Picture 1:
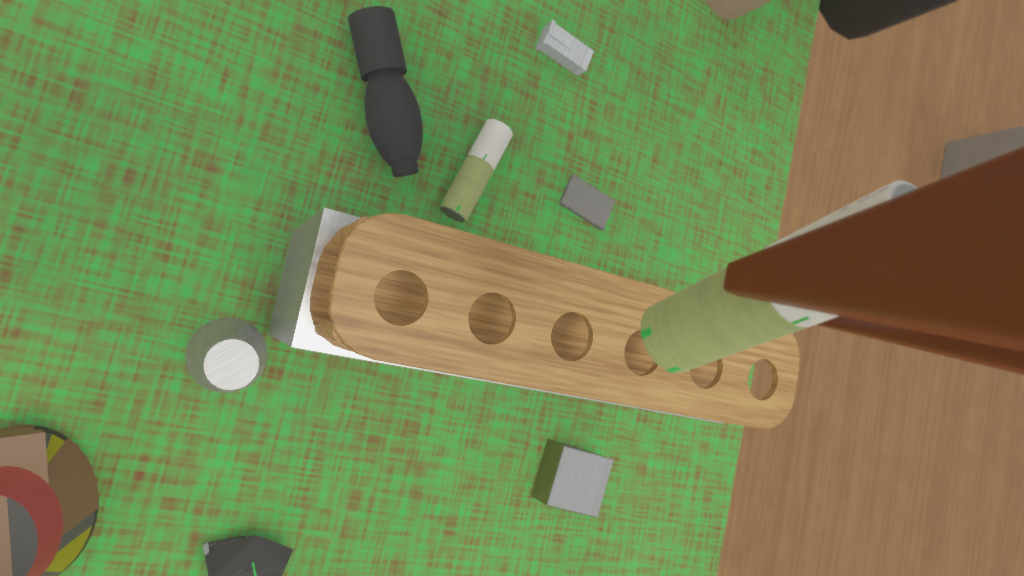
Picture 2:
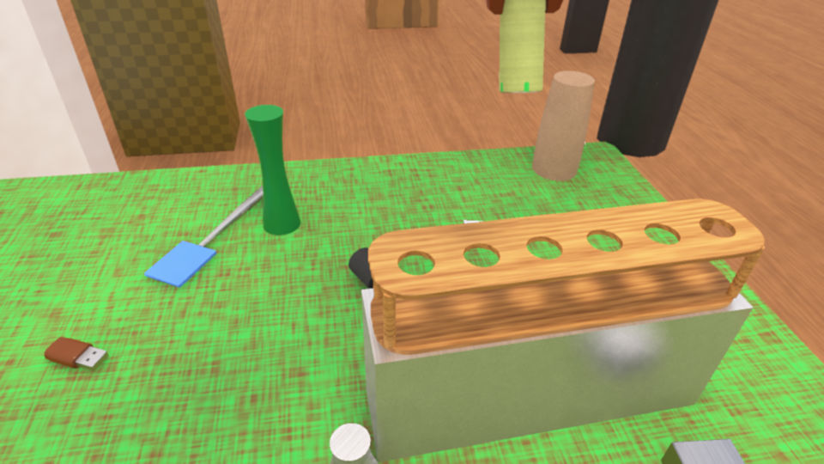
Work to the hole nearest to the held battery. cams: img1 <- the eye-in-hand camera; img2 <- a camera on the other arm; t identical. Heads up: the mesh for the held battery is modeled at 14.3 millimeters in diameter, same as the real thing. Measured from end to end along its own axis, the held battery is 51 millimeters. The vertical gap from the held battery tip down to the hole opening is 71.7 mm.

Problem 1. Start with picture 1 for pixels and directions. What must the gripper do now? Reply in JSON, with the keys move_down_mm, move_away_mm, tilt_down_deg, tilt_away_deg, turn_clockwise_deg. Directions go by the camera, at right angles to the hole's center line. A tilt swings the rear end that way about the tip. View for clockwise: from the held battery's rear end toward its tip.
{"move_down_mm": -1.5, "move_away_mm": -5.4, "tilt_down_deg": 21, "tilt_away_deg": -3, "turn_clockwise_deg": 0}
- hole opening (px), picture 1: [492, 318]
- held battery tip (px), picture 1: [667, 338]
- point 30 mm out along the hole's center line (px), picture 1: [541, 321]
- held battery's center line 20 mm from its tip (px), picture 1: [747, 303]
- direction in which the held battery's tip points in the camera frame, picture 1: [-0.49, 0.36, 0.80]
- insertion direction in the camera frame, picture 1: [-0.44, 0.02, 0.90]
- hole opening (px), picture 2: [481, 254]
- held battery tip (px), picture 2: [520, 91]
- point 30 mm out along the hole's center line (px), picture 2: [490, 195]
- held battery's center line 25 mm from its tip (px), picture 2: [522, 11]
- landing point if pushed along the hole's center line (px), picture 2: [494, 254]
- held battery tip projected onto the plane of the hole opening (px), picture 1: [508, 324]
